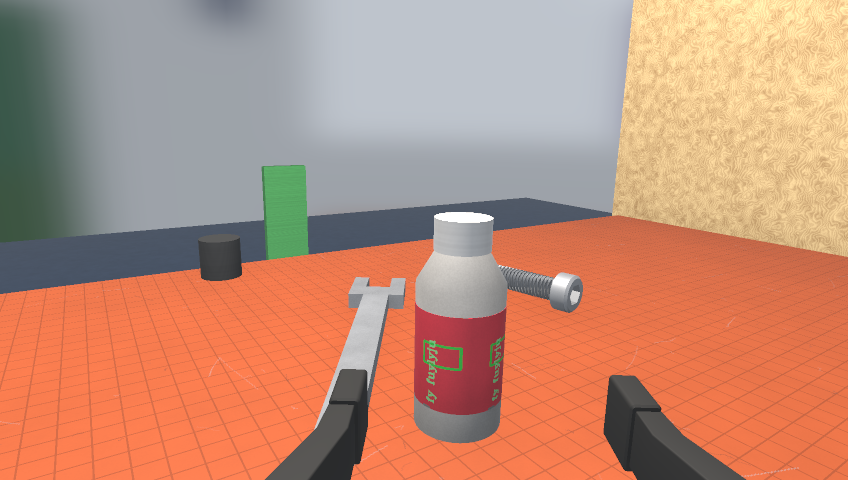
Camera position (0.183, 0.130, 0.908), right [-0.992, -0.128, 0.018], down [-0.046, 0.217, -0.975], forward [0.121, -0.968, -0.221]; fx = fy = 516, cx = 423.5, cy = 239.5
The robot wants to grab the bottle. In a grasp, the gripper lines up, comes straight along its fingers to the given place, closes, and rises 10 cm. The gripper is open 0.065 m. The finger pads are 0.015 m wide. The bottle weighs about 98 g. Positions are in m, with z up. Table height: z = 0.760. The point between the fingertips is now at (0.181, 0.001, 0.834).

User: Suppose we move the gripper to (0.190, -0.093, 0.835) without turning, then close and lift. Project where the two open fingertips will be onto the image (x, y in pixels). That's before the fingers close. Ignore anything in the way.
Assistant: (398, 288) and (542, 291)

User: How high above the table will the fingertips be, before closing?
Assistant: 0.075 m

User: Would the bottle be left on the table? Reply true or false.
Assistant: true

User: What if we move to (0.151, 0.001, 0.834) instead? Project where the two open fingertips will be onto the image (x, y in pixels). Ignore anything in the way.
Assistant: (480, 408) and (724, 414)

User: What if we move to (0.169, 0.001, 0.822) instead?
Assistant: (411, 442) and (647, 447)

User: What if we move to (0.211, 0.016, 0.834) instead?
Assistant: (238, 420) and (495, 426)

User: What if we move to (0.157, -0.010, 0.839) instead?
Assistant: (461, 372) and (688, 377)

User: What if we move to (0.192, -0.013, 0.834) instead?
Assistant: (343, 374) and (557, 379)

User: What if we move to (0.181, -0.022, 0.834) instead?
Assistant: (384, 361) and (590, 366)

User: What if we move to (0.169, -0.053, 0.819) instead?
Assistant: (432, 365) and (604, 369)
